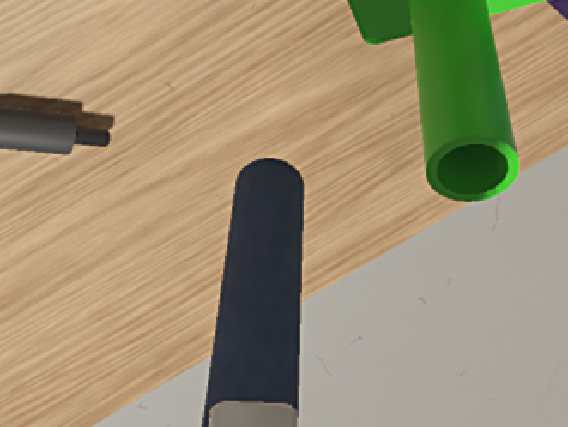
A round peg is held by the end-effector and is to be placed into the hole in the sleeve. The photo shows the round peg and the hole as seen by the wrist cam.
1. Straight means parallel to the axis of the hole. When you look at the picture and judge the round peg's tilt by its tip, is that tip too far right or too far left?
The tip is too far left.
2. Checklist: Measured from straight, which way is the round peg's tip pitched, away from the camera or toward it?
The tip is pitched 11° away from the camera.
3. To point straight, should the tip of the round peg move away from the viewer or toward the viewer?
toward
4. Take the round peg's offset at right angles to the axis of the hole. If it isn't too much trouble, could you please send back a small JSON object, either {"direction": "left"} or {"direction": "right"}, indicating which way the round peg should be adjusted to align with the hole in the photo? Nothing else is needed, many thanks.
{"direction": "right"}
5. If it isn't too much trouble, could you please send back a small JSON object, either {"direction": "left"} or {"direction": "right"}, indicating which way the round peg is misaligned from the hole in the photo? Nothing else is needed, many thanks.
{"direction": "left"}
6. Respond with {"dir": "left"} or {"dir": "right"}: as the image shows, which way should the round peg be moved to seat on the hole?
{"dir": "right"}
